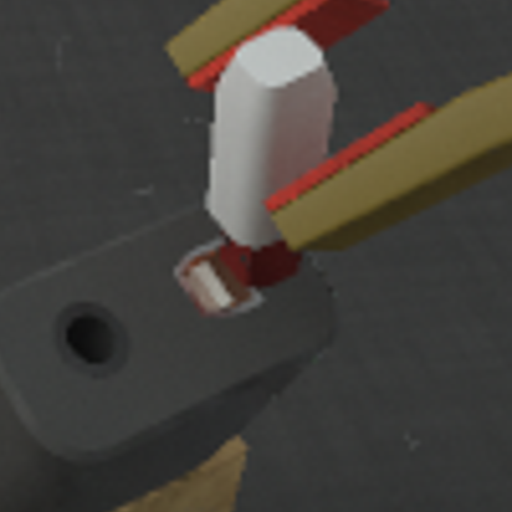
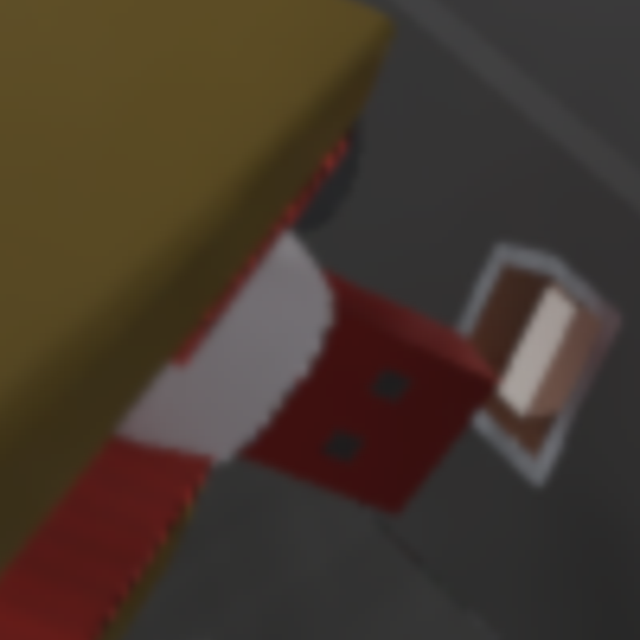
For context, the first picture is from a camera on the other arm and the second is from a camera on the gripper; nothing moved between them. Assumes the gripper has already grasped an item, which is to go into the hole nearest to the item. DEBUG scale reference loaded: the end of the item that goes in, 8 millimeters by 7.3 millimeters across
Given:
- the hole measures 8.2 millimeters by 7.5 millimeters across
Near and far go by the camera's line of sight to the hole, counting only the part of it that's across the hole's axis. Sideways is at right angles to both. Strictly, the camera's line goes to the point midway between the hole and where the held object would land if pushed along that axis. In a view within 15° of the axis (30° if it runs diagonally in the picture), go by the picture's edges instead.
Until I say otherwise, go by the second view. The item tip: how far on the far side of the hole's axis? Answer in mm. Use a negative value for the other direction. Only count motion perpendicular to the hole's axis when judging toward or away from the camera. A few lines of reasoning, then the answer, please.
The second view: tip at [420, 408], hole at [525, 351]
The first view: tip at [256, 263], hole at [215, 282]
Let g be the gap along the axis, d the offset away from the second view's camera, and s the offset downward in the second view
s ≈ 2.6 mm
In the second view it looks 5.0 mm out along the axis: 0.71 g + 0.71 d - 0.01 s = 5.0
In the first view it looks 5.4 mm out along the axis: 0.57 g - 0.79 d + 0.23 s = 5.4
Solving: g = 7.6 mm, d = -0.6 mm
Answer: -0.6
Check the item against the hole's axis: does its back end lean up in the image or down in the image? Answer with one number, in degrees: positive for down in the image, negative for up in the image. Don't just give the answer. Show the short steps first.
Tip at [420, 408]
10 mm back along its center line: [266, 343]
If it were straight, that would be at [255, 418]
The difference has a component of 74.7 px up in the image
At about 22.2 px/mm, that's 74.7 / 22.2 = 3.4 mm
Its back end leans asin(3.4 / 10) = 20° that way, so its tip points down in the image
Answer: -20
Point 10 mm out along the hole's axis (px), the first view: [244, 249]
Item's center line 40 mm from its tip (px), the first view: [278, 62]
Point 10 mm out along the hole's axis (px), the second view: [374, 356]
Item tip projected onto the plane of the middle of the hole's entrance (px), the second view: [534, 402]
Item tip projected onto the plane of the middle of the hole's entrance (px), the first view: [234, 288]
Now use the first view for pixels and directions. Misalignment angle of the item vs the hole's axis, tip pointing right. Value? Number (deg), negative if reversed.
19
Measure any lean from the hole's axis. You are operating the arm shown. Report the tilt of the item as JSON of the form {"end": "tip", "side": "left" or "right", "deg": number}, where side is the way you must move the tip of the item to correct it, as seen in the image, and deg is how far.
{"end": "tip", "side": "left", "deg": 19}
